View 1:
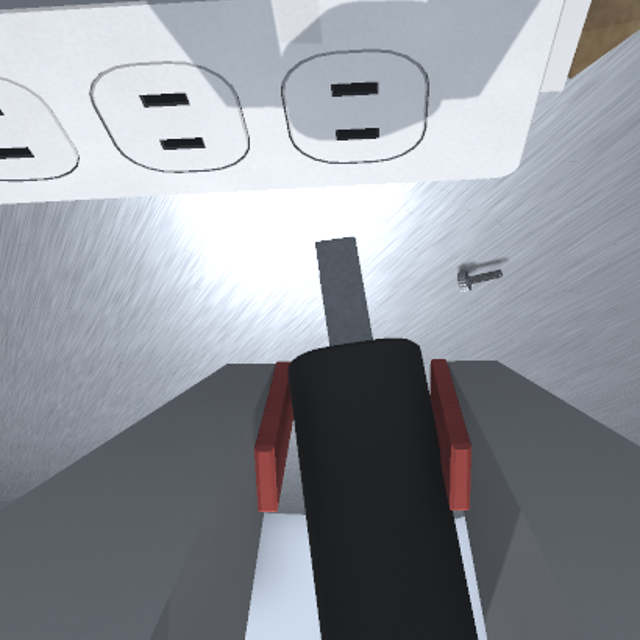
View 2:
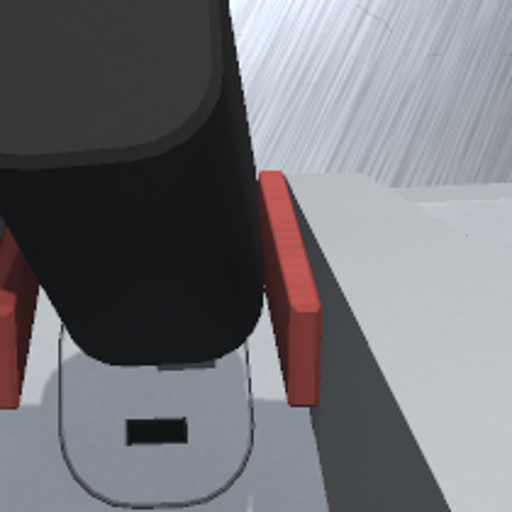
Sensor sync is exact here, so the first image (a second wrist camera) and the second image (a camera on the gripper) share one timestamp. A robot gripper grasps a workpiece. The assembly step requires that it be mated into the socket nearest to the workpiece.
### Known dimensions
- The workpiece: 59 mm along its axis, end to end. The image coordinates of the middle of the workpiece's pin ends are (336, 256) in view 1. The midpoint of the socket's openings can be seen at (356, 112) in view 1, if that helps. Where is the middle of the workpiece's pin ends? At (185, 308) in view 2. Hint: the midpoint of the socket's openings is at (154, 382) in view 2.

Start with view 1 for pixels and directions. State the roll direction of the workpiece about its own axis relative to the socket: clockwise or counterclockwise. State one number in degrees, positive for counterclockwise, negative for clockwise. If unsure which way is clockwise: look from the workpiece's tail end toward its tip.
-1.4
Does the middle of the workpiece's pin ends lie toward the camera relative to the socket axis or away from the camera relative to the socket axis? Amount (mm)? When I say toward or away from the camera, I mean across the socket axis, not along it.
away, 0.2 mm
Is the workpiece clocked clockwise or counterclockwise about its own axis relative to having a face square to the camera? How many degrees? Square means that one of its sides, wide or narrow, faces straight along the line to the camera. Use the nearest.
clockwise, 2.0 degrees
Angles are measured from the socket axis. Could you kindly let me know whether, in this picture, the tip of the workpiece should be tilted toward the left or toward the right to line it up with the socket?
The tip should be tilted toward the right.
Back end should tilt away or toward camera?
toward
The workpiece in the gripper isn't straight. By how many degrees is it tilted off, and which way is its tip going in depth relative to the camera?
2.8°, tip toward the camera
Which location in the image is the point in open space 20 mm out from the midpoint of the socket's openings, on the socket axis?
(360, 209)
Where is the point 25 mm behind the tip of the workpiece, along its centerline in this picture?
(360, 406)
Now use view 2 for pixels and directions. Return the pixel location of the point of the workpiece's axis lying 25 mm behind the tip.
(152, 210)
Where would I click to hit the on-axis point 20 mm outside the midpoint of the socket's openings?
(149, 335)
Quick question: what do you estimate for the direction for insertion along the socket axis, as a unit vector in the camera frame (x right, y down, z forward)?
[0.05, 0.52, 0.85]
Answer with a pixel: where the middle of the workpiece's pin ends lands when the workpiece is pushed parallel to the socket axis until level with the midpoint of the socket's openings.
(186, 380)
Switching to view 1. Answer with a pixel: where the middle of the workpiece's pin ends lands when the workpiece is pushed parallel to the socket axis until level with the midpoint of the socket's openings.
(332, 114)
